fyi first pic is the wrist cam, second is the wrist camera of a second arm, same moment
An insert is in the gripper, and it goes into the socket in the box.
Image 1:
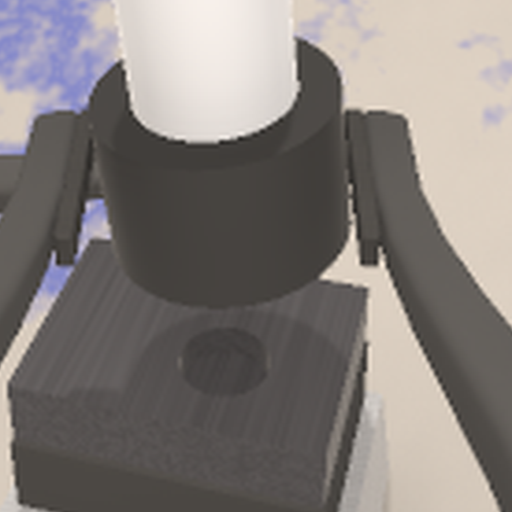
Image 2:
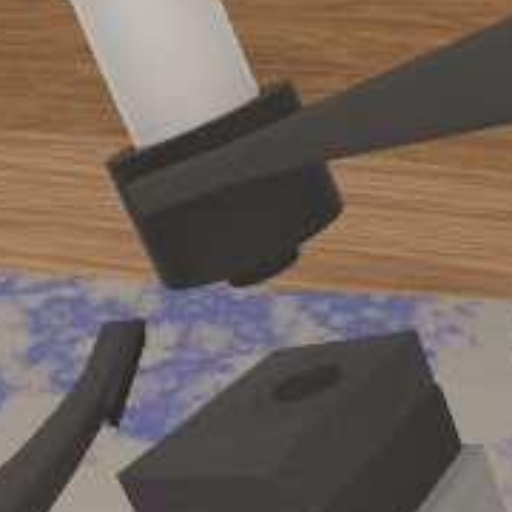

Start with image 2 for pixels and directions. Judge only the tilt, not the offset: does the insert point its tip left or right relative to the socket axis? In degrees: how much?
Right, 2.6 deg

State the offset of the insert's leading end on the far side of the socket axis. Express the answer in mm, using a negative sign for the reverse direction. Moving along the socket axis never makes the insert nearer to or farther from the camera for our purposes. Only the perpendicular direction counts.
2

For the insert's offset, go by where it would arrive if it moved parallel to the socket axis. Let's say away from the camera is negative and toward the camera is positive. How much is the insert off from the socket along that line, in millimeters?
-2 mm

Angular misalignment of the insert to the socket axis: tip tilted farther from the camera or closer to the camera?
Farther

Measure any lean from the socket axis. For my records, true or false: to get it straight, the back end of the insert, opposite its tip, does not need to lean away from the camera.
False
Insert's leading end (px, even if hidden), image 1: [235, 253]
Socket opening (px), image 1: [224, 360]
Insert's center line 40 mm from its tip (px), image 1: [206, 26]
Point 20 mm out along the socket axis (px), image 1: [223, 265]
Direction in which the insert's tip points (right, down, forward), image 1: [0.10, 0.88, 0.47]
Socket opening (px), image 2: [307, 383]
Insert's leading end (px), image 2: [264, 269]
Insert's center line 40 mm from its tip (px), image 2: [172, 63]
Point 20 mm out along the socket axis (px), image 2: [266, 284]
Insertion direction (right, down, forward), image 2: [0.35, 0.92, 0.18]
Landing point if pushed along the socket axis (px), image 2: [309, 379]
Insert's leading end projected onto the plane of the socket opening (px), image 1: [235, 360]

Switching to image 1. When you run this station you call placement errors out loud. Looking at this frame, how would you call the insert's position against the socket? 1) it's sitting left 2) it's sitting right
2
